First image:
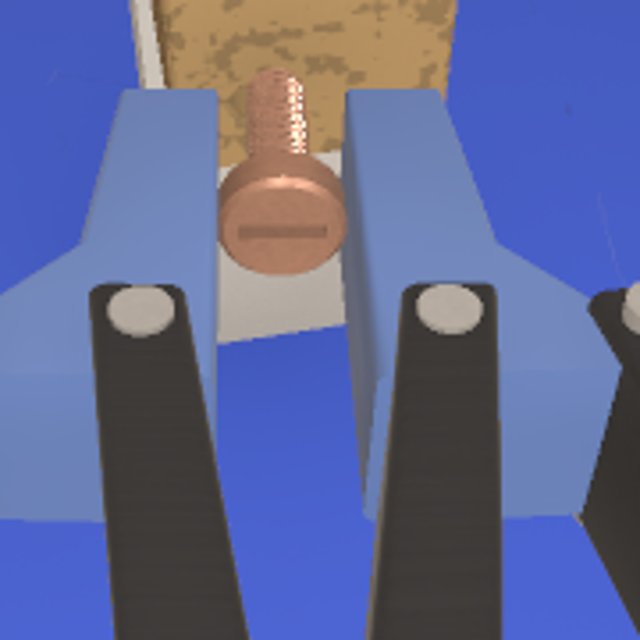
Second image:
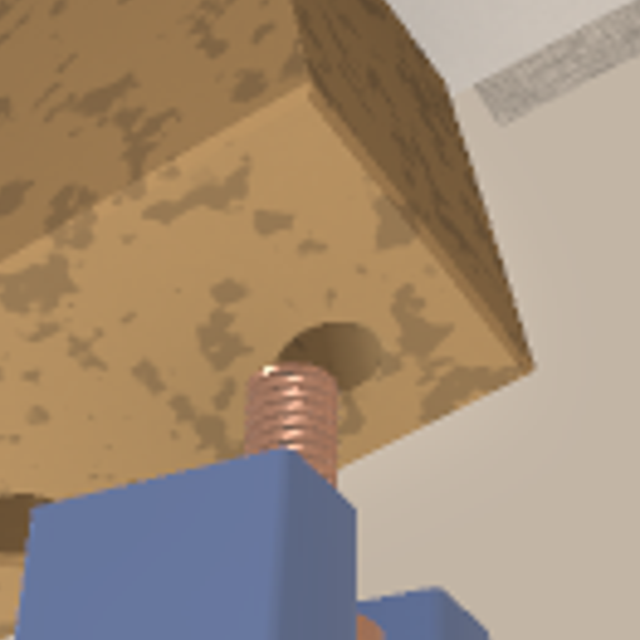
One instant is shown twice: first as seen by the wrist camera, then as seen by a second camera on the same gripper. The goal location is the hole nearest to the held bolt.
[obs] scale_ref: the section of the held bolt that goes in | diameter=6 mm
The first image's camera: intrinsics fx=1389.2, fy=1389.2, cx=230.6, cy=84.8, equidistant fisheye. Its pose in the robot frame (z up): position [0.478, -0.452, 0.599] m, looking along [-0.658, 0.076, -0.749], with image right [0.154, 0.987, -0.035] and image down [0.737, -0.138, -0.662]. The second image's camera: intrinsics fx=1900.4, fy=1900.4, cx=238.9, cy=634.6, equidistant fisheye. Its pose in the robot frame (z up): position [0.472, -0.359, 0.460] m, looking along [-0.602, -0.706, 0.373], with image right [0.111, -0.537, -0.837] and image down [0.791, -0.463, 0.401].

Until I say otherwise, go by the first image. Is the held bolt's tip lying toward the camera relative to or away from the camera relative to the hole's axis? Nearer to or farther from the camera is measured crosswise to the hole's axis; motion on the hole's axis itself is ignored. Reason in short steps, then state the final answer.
The first image: tip at (275, 91), hole at (263, 103)
The second image: tip at (292, 384), hole at (334, 365)
Let g be the gap along the axis, d the offset away from the first image's camera, and s the offset to the right in the first image
s ≈ 1.4 mm
In the first image it looks -0.9 mm out along the axis: 0.76 g + 0.65 d = -0.9
In the second image it looks 0.6 mm out along the axis: 0.71 g - 0.35 d - 0.61 s = 0.6
Solving: g = 0.9 mm, d = -2.4 mm
=> toward
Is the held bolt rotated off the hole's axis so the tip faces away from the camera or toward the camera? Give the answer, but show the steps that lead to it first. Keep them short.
Tip at (275, 91)
20 mm back along its center line: (281, 219)
If it were straight, that would be at (314, 254)
The difference has a component of 33.3 px toward the camera
At about 6.32 px/mm, that's 33.3 / 6.32 = 5.3 mm
Its rear end leans asin(5.3 / 20) = 15° that way, so its tip points away from the camera
=> away
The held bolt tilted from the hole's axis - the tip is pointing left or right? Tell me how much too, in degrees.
6° right
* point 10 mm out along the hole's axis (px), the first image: (281, 180)
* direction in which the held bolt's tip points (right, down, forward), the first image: [0.00, -0.56, 0.83]
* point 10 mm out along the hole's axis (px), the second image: (358, 482)
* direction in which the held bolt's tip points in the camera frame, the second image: [0.03, -0.92, 0.39]
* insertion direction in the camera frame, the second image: [-0.11, -0.79, 0.60]
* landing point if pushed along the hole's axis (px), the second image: (290, 374)
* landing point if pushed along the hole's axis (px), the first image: (274, 84)
